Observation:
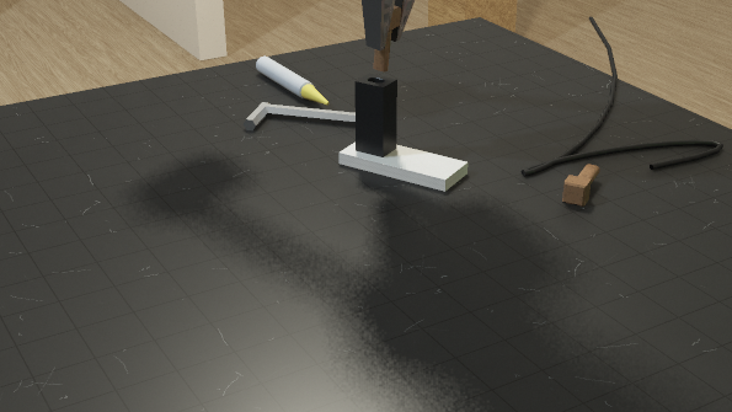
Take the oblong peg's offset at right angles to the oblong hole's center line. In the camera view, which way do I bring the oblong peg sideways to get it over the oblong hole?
To the left
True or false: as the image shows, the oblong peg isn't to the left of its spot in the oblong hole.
True
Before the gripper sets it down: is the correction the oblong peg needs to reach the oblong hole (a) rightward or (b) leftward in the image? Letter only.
b
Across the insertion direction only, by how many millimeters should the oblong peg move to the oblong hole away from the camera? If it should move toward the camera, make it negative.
-3.5 mm
